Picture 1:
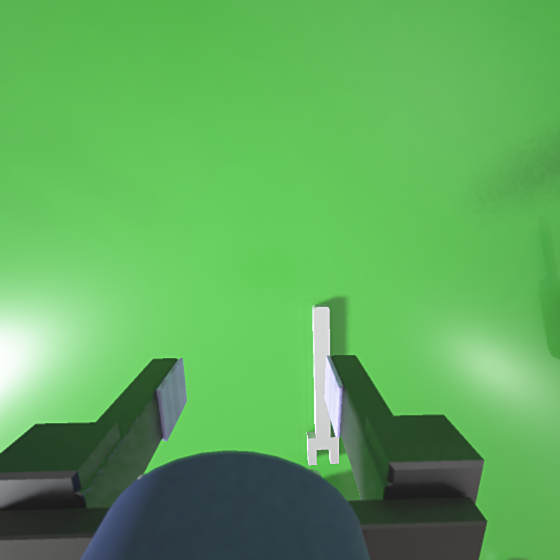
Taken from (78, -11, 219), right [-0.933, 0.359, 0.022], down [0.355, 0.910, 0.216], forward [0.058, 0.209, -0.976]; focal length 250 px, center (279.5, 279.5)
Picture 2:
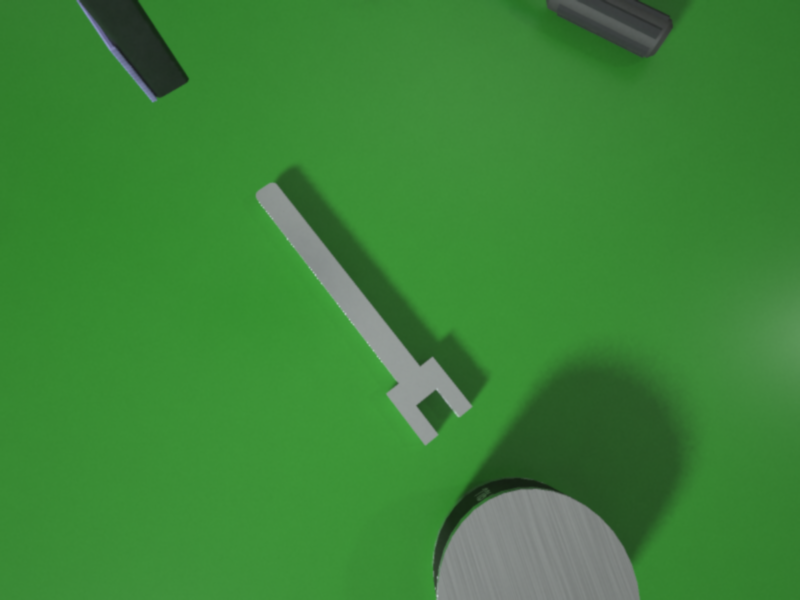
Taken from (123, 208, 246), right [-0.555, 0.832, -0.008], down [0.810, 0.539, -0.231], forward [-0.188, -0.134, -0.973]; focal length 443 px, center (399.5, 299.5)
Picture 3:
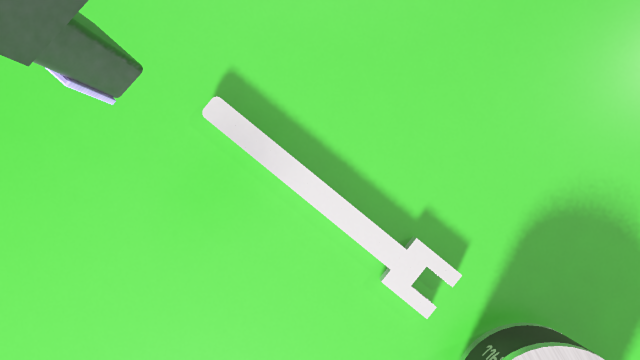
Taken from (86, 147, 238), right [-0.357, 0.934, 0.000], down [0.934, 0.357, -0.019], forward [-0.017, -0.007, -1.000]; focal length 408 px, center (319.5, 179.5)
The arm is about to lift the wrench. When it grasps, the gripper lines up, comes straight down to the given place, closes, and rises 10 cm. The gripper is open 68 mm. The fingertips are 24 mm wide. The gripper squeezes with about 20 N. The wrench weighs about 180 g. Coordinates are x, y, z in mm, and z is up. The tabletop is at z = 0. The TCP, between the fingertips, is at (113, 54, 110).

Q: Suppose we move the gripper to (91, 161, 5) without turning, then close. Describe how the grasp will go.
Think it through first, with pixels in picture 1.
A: Open fingertips: (290, 397) and (359, 396)
Their height above the table: 5 mm
Way in: clear.
The fingers overlap it by 3 mm from their tips.
Width at the pads: 14 mm
Once gripped, the pads press on it head-on.
Weight: about 180 g
Center of mass: (321, 396), 0 mm horizontally from the middle of where it's gripped
The pads can hold that.
Answer: It's held firmly, and lifts cleanly.

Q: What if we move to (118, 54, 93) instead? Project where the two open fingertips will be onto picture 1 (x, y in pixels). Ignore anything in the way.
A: (187, 363) and (310, 361)

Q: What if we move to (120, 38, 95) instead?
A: (171, 342) and (298, 340)

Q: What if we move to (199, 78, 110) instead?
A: (56, 471) and (186, 468)

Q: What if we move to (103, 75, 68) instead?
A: (234, 362) and (335, 360)

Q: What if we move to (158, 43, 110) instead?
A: (91, 391) and (231, 388)

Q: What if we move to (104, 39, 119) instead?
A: (181, 357) and (336, 354)

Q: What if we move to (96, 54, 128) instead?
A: (206, 392) and (370, 389)
